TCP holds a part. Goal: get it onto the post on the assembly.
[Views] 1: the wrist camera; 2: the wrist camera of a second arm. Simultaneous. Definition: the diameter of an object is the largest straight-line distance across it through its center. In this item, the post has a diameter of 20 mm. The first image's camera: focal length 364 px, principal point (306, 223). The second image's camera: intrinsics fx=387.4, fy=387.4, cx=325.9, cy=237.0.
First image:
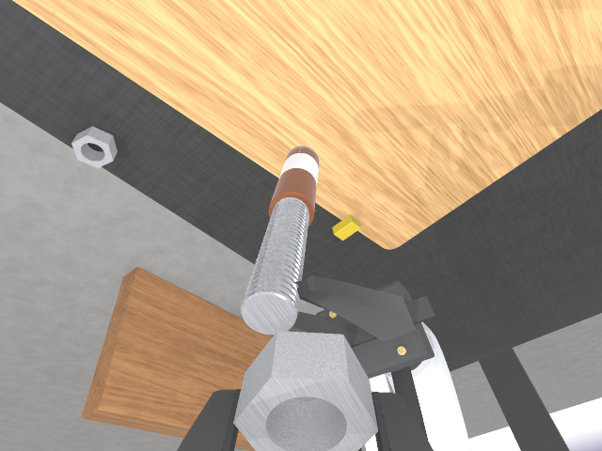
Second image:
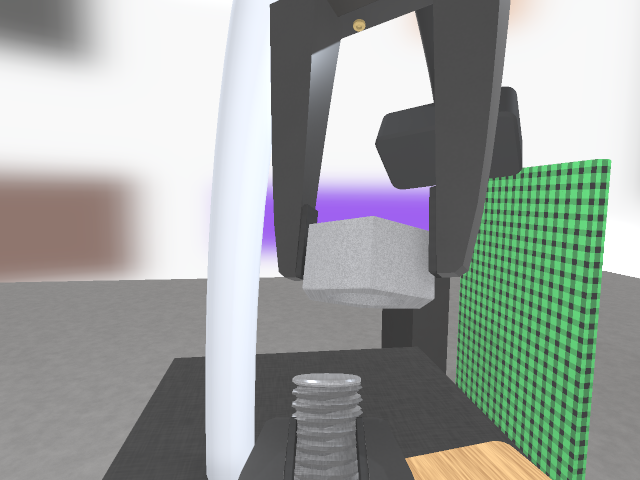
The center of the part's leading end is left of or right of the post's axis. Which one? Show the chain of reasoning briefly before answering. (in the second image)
Leading end at (365, 299), post at (326, 376)
Gap along the axis ≈ 20.5 mm
Pushed straight on, it lands at (367, 381)
Its miss has a component of 40.7 px right
Scale that way ≈ 3.75 px/mm
Offset = 40.7 / 3.75 = 10.9 mm
=> right

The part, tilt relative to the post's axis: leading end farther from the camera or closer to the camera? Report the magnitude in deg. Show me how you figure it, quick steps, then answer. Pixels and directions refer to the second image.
Leading end at (365, 299)
10 mm back along its center line: (367, 263)
If it were straight, that would be at (364, 262)
The difference has a component of 0.4 px farther from the camera
At about 0.66 px/mm, that's 0.4 / 0.66 = 0.6 mm
Its tail end leans asin(0.6 / 10) = 3° that way, so its leading end points closer to the camera
=> closer, 3 deg

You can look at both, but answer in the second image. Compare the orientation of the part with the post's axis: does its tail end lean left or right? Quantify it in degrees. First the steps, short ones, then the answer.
Leading end at (365, 299)
10 mm back along its center line: (367, 263)
If it were straight, that would be at (364, 262)
The difference has a component of 3.1 px right
At about 3.68 px/mm, that's 3.1 / 3.68 = 0.8 mm
Its tail end leans asin(0.8 / 10) = 5° that way, so its leading end points left
=> right, 5 deg

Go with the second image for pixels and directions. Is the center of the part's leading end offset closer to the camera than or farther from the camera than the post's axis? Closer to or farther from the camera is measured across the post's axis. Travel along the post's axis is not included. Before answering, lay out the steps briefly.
The second image: leading end at (365, 299), post at (326, 376)
The first image: leading end at (307, 375), post at (268, 315)
Let g be the gap along the axis, d the offset away from the second image's camera, and s the offset to the right in the second image
s ≈ 10.9 mm
In the second image it looks 19.2 mm out along the axis: 0.99 g + 0.11 d - 0.01 s = 19.2
In the first image it looks 15.0 mm across the axis (right is positive): -0.64 d + 0.77 s = 15.0
Solving: g = 20.7 mm, d = -10.3 mm
=> closer
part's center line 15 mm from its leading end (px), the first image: (306, 419)
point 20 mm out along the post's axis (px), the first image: (258, 361)
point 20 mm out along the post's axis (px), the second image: (326, 304)
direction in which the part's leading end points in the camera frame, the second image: [-0.09, 0.95, -0.29]
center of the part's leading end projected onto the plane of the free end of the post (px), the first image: (310, 326)

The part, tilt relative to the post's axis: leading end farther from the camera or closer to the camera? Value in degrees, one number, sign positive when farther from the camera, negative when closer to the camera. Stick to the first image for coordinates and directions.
6

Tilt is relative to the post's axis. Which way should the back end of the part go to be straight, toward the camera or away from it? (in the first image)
Away from the camera, by 6°.
